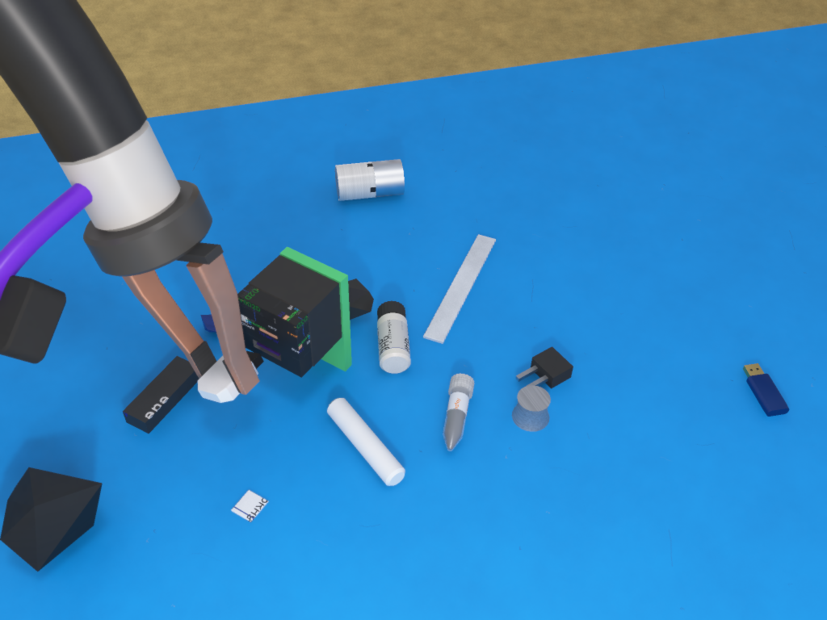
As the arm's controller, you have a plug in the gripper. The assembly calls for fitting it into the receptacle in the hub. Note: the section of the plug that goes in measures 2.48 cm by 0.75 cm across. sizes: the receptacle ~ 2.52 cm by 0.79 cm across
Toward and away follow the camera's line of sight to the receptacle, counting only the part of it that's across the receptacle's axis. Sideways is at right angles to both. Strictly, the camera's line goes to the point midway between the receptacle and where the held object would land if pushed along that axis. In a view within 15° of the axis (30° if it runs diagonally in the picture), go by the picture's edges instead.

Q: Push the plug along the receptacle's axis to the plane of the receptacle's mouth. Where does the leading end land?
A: [260, 344]
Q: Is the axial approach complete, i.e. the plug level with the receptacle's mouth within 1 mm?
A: No
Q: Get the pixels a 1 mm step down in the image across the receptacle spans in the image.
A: 1.4
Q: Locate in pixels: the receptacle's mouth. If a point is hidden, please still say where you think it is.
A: [266, 350]
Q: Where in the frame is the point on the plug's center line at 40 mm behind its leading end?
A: [212, 393]
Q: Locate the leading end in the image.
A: [250, 354]
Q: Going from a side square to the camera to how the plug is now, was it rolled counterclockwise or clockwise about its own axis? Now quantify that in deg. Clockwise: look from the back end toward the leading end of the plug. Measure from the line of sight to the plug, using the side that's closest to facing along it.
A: Clockwise, 36°
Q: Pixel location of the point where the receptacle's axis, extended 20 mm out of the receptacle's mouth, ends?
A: [248, 367]
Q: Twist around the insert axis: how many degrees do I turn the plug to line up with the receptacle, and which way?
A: 21°, clockwise
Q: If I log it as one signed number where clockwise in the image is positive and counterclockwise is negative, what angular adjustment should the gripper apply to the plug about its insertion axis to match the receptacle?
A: 21°
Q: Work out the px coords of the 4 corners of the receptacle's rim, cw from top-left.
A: [252, 339], [280, 353], [281, 361], [253, 346]
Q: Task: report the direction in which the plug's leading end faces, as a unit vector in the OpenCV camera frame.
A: [0.54, -0.63, 0.56]
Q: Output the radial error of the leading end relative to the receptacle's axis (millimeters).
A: 6.0 mm
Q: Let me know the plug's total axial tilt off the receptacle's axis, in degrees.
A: 3°
